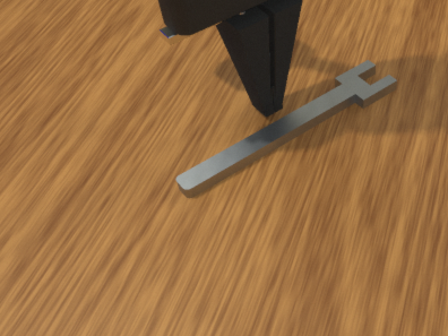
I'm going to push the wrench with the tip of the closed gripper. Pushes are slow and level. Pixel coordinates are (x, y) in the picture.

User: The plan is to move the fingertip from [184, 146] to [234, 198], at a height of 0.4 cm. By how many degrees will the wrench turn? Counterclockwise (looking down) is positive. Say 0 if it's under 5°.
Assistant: 22
